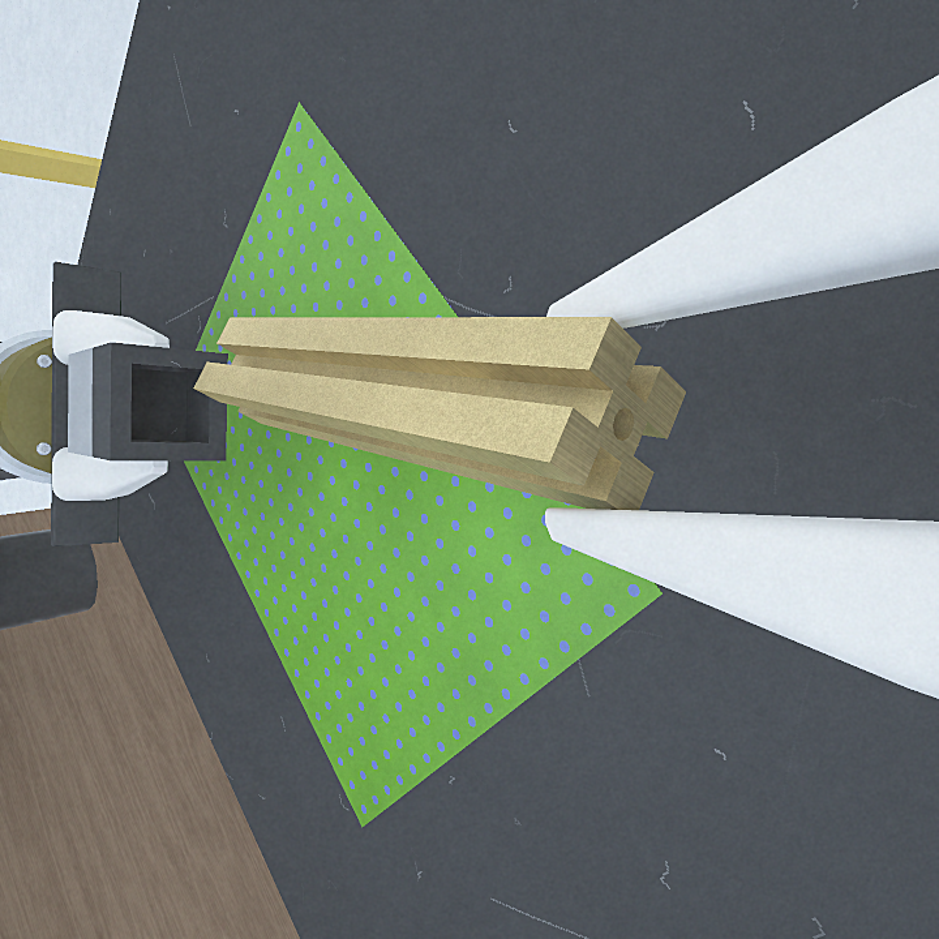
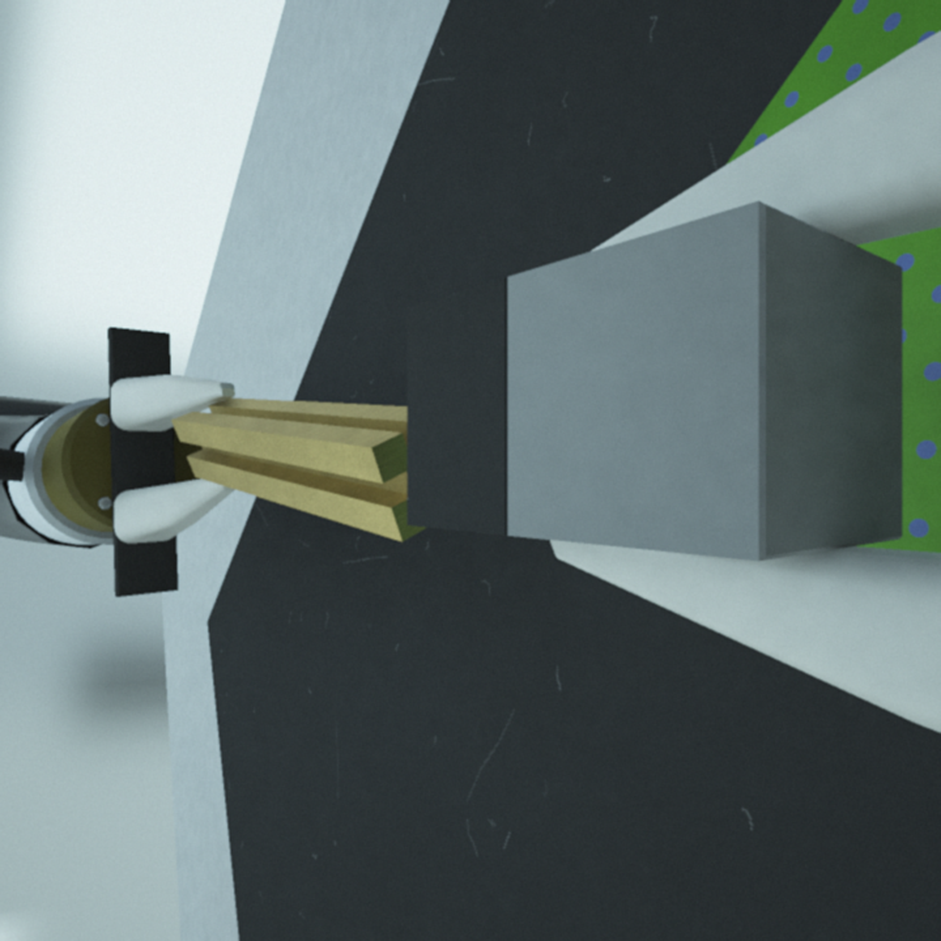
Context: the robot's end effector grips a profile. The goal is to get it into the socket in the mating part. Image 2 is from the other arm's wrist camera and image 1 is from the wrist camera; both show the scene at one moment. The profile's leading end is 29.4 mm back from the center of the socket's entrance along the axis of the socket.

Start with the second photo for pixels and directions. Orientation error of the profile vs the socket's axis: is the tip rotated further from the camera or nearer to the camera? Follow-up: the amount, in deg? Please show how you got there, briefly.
Tip at [427, 474]
50 mm back along its center line: [312, 454]
If it were straight, that would be at [309, 473]
The difference has a component of 2.8 px further from the camera
At about 3.62 px/mm, that's 2.8 / 3.62 = 0.8 mm
Its rear end leans asin(0.8 / 50) = 1° that way, so its tip points nearer to the camera
Answer: nearer, 1°

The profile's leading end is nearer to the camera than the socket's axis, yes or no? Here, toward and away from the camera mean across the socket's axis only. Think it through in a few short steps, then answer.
The second photo: tip at [427, 474], socket at [489, 421]
The first photo: tip at [246, 372], socket at [171, 404]
Let g be the gap along the axis, d the offset away from the second photo's camera, and s the offset downward in the second photo
s ≈ 9.0 mm
In the second photo it looks 13.1 mm out along the axis: 0.66 g - 0.75 d + 0.04 s = 13.1
In the first photo it looks 18.2 mm out along the axis: 0.3 g + 0.95 d + 0.11 s = 18.2
Solving: g = 29.4 mm, d = 8.8 mm
Answer: no

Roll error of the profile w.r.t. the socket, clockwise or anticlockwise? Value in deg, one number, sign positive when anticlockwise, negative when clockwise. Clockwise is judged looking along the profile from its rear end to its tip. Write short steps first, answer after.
Across its tip, its midline runs from [412, 427] to [441, 519]
Matched to the socket, that would run from [430, 423] to [424, 524]
So it's rolled about 24° clockwise
Answer: -24

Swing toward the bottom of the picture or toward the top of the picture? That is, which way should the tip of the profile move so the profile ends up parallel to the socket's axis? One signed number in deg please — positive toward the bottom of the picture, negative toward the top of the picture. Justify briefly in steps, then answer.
Tip at [427, 474]
50 mm back along its center line: [312, 454]
If it were straight, that would be at [309, 473]
The difference has a component of 19.1 px toward the top of the picture
At about 3.98 px/mm, that's 19.1 / 3.98 = 4.8 mm
Its rear end leans asin(4.8 / 50) = 6° that way, so its tip points toward the bottom of the picture
Answer: -6

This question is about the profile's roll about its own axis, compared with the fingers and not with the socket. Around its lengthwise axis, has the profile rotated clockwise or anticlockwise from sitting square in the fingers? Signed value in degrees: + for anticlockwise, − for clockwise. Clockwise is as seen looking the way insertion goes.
-23

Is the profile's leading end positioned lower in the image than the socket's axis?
yes

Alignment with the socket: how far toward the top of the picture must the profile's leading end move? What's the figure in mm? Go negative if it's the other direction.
9.0
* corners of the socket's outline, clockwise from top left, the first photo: [131, 363], [210, 369], [208, 443], [130, 441]
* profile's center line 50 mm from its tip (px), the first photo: [345, 385]
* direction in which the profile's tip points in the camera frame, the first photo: [-0.64, -0.16, 0.75]
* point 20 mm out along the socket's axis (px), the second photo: [416, 426]
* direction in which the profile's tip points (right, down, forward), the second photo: [0.63, 0.10, -0.77]
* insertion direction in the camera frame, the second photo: [0.64, 0.00, -0.77]
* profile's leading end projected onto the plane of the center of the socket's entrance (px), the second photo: [531, 475]
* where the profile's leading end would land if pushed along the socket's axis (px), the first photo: [205, 376]
